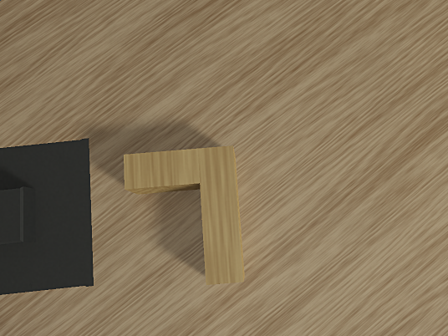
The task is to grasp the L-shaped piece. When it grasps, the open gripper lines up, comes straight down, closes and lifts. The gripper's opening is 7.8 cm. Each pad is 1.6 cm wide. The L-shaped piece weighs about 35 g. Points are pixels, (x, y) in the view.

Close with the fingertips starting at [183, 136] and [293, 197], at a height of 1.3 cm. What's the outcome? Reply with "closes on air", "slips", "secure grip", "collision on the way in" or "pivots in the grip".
slips
